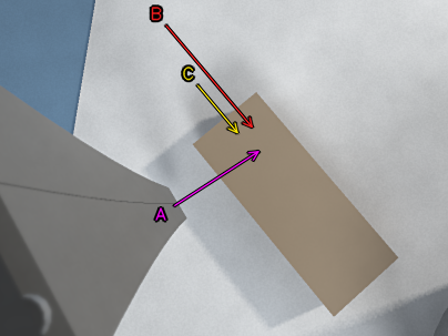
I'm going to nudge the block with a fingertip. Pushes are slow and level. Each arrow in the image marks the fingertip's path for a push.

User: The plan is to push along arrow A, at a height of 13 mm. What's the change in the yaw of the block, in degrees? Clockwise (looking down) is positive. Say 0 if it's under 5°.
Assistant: 22

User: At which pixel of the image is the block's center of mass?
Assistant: (293, 199)

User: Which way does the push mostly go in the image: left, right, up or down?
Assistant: right

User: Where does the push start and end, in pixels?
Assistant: From (174, 205) to (258, 151)
